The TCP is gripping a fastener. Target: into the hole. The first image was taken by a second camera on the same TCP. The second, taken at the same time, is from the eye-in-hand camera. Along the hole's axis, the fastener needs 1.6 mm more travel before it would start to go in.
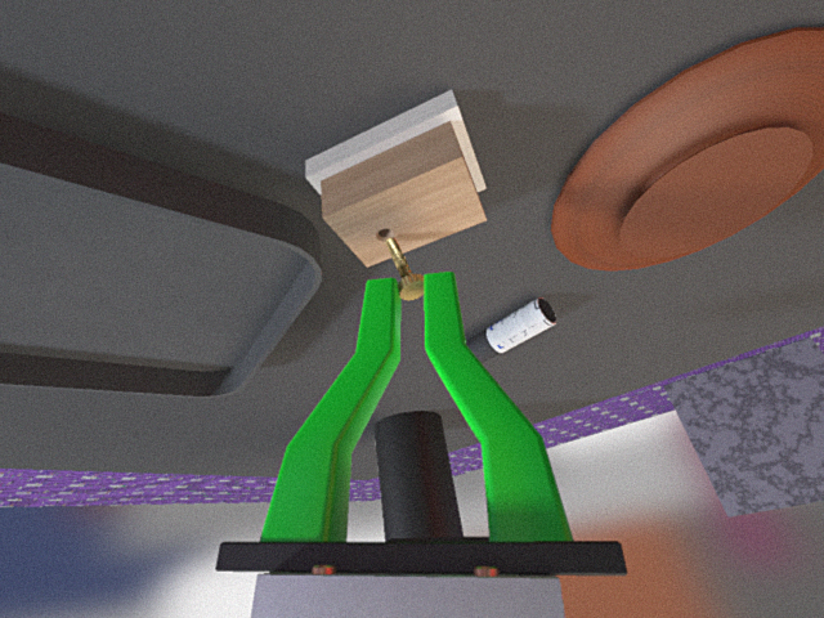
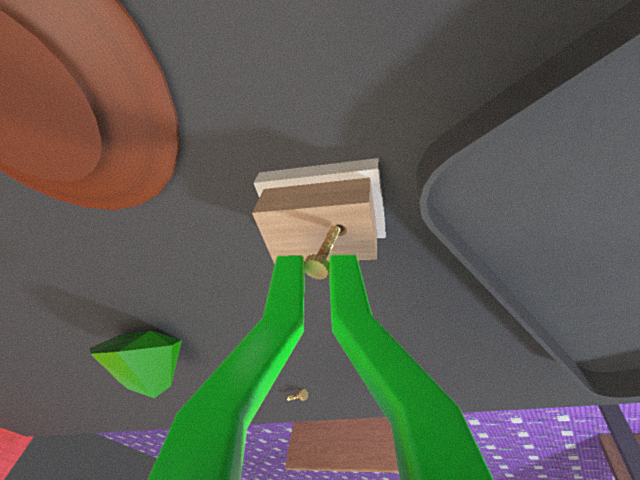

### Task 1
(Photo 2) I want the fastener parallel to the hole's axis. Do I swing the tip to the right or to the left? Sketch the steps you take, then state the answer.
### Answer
Tip at (335, 228)
20 mm back along its center line: (317, 264)
If it were straight, that would be at (329, 266)
The difference has a component of 11.8 px to the left
At about 2.84 px/mm, that's 11.8 / 2.84 = 4.2 mm
Its rear end leans asin(4.2 / 20) = 12° that way, so its tip points to the right
Answer: Left
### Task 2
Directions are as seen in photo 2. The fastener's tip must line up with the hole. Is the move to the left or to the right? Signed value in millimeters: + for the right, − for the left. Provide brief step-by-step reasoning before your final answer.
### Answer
Tip at (335, 228), hole at (338, 230)
Gap along the axis ≈ 1.6 mm
Pushed straight in, it lands at (335, 226)
Its miss has a component of 3.7 px to the left
Scale that way ≈ 2.49 px/mm
Offset = 3.7 / 2.49 = 1.5 mm
Answer: +1.5
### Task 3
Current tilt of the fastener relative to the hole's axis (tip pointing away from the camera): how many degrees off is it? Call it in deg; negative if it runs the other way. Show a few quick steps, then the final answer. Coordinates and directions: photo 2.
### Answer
Tip at (335, 228)
20 mm back along its center line: (317, 264)
If it were straight, that would be at (329, 266)
The difference has a component of 0.9 px further from the camera
At about 1.9 px/mm, that's 0.9 / 1.9 = 0.5 mm
Its rear end leans asin(0.5 / 20) = 1° that way, so its tip points nearer to the camera
Answer: -1
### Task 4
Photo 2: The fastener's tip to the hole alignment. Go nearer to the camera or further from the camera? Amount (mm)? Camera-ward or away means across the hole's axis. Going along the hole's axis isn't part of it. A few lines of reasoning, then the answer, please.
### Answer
Photo 2: tip at (335, 228), hole at (338, 230)
Photo 1: tip at (390, 241), hole at (385, 235)
Let g be the gap along the axis, d the offset away from photo 2's camera, and s the offset to the right in photo 2
s ≈ -1.5 mm
In photo 2 it looks -0.3 mm out along the axis: 0.66 g + 0.75 d + 0.01 s = -0.3
In photo 1 it looks 2.3 mm out along the axis: 0.75 g - 0.66 d + 0.04 s = 2.3
Solving: g = 1.6 mm, d = -1.8 mm
Answer: 1.8 mm further
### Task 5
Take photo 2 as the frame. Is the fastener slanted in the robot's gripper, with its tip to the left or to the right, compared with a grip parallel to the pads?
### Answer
Right
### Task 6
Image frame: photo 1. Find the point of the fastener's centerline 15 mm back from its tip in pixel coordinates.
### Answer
(405, 272)
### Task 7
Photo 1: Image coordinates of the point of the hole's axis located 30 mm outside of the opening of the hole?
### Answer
(396, 308)
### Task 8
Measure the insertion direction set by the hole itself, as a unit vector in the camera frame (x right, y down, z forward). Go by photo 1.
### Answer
[-0.15, -0.84, 0.52]
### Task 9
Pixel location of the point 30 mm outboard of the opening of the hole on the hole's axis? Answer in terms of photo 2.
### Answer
(330, 288)
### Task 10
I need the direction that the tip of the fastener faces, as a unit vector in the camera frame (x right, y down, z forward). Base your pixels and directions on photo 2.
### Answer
[0.34, -0.65, 0.68]
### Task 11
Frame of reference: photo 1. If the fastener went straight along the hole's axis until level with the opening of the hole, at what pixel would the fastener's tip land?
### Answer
(390, 237)
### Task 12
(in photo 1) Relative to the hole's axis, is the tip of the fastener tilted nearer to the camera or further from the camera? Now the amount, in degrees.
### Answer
2 deg further
